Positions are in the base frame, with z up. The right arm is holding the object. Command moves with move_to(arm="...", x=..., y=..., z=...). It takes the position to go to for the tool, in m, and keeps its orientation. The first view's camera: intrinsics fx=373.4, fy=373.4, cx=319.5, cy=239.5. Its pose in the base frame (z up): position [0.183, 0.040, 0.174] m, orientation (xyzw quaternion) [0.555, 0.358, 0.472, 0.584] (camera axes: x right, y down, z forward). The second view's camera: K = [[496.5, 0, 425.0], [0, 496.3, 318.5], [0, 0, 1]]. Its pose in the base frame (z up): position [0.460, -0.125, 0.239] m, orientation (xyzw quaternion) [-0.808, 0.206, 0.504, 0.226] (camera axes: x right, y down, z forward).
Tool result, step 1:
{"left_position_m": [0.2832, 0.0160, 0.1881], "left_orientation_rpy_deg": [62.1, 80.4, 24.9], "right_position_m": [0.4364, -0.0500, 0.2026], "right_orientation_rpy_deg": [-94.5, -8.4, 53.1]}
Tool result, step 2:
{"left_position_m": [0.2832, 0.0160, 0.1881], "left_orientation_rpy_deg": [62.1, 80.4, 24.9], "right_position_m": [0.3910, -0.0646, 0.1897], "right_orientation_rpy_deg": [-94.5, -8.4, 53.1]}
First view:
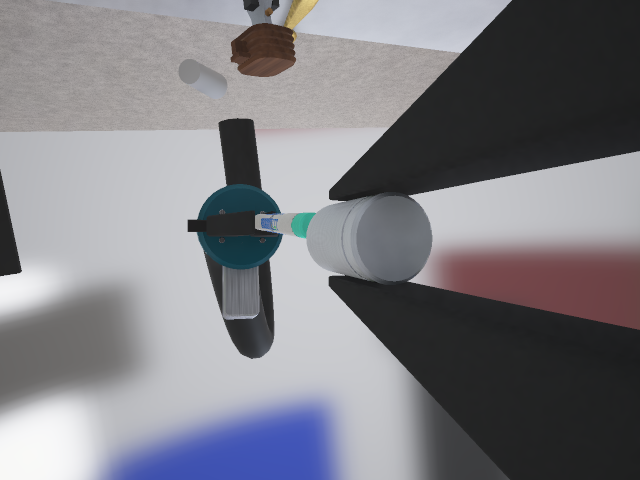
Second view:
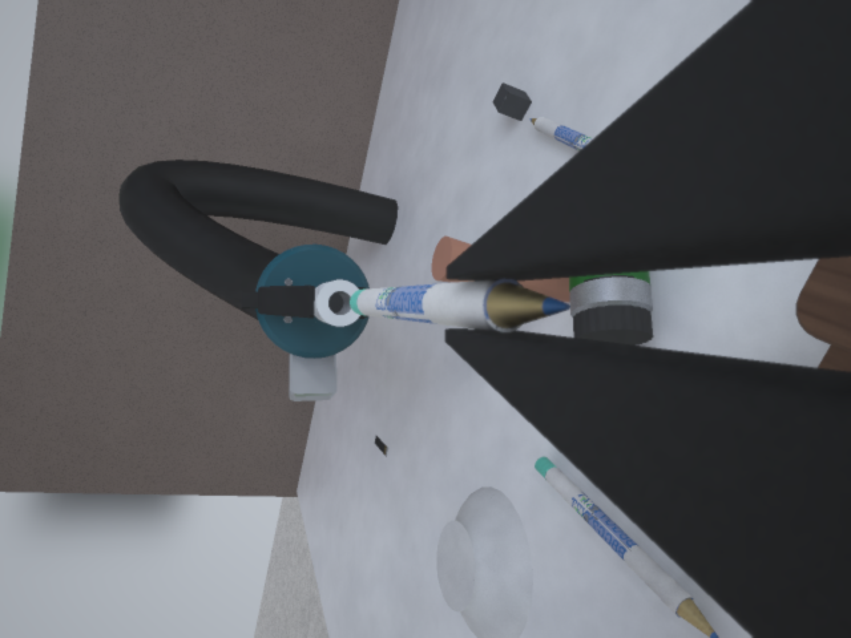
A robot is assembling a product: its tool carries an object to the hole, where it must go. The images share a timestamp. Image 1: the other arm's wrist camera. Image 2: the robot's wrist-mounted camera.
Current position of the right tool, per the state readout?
[0.3910, -0.0646, 0.1897]
